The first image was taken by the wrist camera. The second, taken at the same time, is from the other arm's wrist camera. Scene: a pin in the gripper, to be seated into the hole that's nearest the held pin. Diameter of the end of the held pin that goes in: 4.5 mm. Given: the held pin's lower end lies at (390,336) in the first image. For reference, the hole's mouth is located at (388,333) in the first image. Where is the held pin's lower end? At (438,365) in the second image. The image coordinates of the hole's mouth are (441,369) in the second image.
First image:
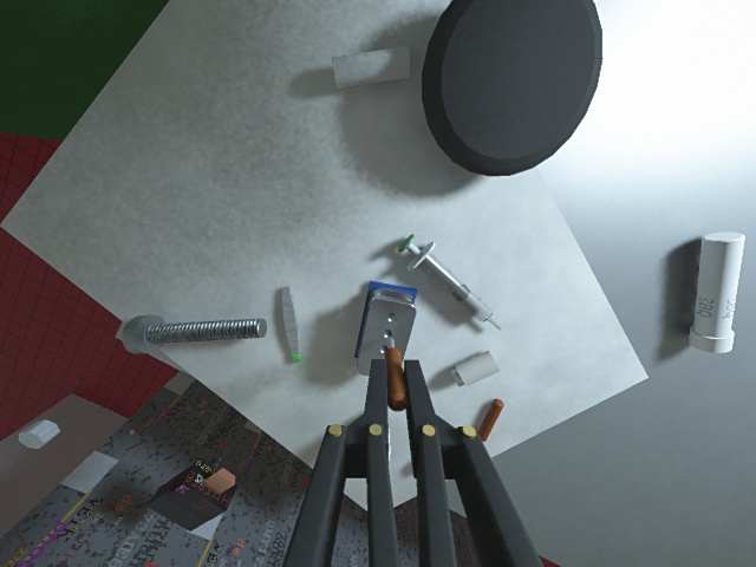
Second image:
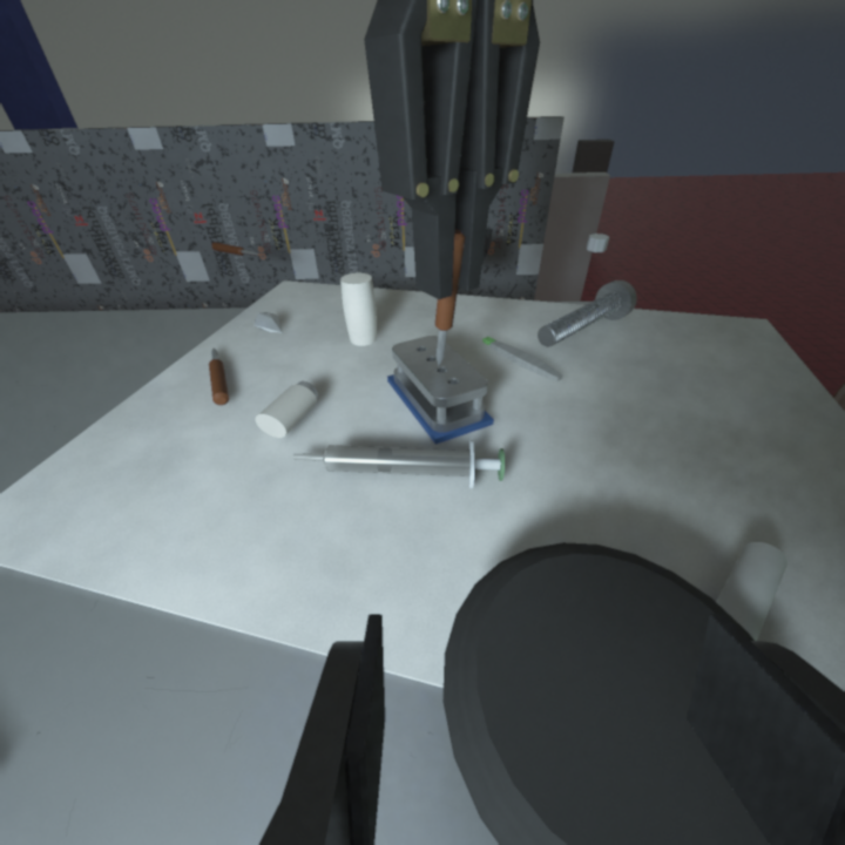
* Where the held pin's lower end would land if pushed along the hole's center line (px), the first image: (389,335)

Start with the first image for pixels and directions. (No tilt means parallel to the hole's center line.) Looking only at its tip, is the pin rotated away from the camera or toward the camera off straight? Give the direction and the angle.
Away from the camera, 7.8°

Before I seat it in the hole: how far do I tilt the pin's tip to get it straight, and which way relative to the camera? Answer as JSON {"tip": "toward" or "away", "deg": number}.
{"tip": "toward", "deg": 7.8}
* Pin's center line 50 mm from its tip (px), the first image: (394,374)
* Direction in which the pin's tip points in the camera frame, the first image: [0.00, -0.22, 0.98]

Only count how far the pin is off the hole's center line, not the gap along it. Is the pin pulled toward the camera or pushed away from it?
pushed

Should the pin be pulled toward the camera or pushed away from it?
pulled
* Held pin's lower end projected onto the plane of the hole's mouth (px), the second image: (438,369)
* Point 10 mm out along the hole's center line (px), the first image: (389,340)
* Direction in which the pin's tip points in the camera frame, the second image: [-0.06, 0.68, 0.73]
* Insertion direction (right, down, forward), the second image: [0.02, 0.76, 0.65]
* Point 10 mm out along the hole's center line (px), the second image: (441,354)

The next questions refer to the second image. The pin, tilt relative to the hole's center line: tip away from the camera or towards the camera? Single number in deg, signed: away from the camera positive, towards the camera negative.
+5.9

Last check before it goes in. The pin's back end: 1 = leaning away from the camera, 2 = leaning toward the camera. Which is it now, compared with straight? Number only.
2
